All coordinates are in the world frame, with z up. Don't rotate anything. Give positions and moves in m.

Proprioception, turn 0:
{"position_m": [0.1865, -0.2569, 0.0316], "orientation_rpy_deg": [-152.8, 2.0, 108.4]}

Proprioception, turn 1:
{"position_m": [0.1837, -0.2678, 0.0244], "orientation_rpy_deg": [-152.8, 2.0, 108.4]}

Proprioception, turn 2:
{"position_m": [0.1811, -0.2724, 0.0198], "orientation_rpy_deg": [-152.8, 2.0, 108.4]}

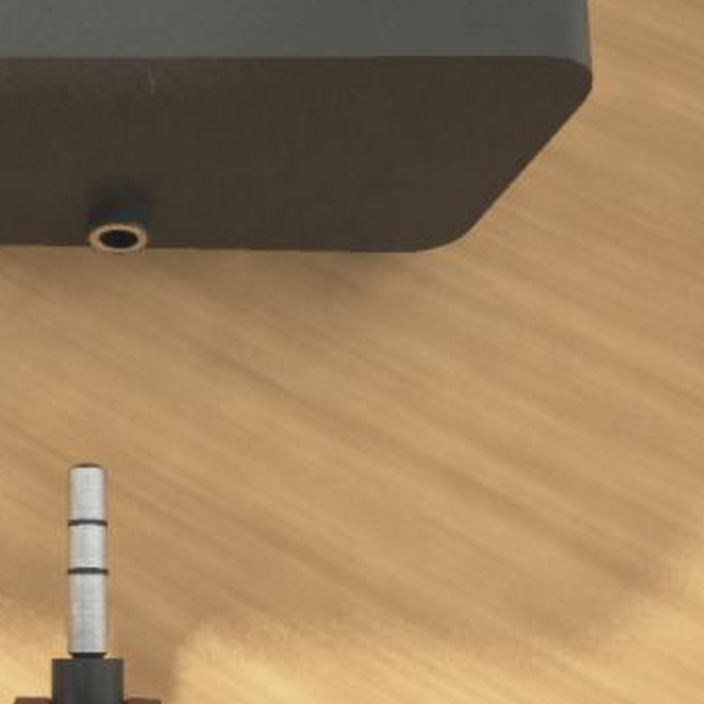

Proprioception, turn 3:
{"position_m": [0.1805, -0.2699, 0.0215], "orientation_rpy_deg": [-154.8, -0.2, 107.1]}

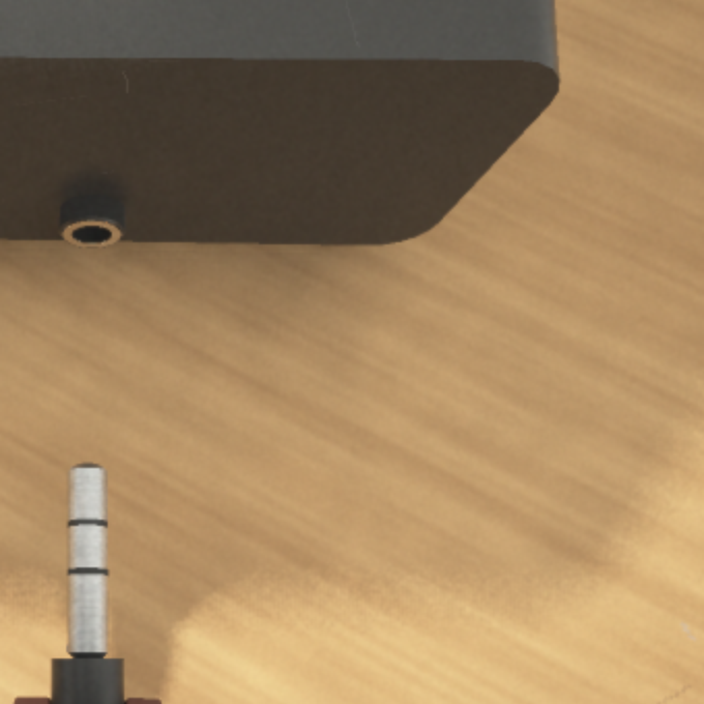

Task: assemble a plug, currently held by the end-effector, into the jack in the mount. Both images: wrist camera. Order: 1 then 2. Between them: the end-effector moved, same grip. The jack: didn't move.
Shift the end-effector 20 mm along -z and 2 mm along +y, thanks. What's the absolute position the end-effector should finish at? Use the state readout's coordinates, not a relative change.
[0.1805, -0.2679, 0.0015]
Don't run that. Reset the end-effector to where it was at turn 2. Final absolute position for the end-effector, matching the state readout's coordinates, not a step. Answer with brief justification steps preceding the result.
Now at [0.1805, -0.2699, 0.0215]
Move by [0.0006, -0.0025, -0.0017]
x: 0.1805 + 0.0006 = 0.1811
y: -0.2699 - 0.0025 = -0.2724
z: 0.0215 - 0.0017 = 0.0198
Answer: [0.1811, -0.2724, 0.0198]
